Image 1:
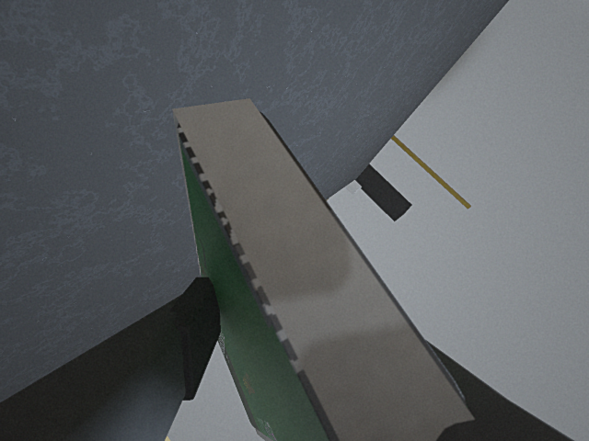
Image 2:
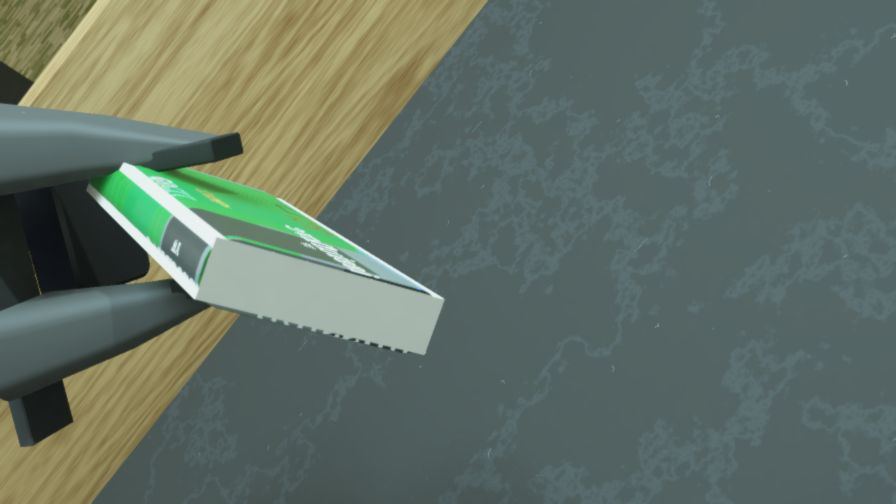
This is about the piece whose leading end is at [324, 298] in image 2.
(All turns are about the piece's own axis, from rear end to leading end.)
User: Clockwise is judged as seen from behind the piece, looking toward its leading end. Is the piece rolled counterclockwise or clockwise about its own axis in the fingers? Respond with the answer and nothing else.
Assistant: counterclockwise
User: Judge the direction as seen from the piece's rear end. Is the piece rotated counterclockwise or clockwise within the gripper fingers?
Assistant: counterclockwise
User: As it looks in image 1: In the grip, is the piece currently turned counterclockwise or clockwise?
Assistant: counterclockwise
